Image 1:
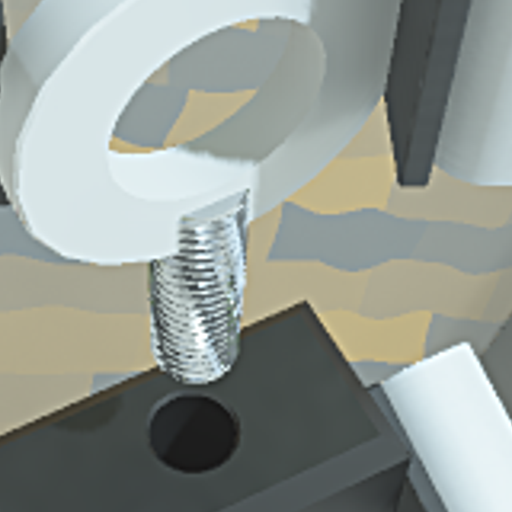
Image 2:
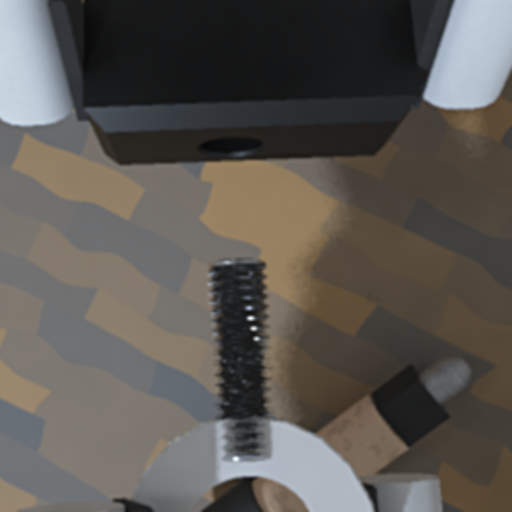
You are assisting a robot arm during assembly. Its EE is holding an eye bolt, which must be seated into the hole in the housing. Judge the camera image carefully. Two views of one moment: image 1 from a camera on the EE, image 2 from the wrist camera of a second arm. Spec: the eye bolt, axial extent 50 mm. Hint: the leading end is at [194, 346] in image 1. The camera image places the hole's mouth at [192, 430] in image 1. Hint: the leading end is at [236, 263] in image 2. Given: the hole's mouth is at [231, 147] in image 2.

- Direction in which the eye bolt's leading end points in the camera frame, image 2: [-0.04, -0.97, 0.26]
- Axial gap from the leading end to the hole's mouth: 16 mm
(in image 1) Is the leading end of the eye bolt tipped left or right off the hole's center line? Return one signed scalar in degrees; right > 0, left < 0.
0
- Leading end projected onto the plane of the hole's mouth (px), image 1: [192, 430]
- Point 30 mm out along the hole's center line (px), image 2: [242, 375]
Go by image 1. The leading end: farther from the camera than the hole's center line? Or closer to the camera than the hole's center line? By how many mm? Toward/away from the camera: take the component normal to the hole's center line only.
0 mm
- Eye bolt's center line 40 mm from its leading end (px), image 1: [203, 33]
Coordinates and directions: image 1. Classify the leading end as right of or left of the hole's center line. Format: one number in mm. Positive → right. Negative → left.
0
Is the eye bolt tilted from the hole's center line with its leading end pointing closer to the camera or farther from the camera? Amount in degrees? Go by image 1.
0°
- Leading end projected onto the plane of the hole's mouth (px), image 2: [231, 147]
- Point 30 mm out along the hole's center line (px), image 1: [197, 255]
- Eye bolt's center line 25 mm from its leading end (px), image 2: [246, 465]
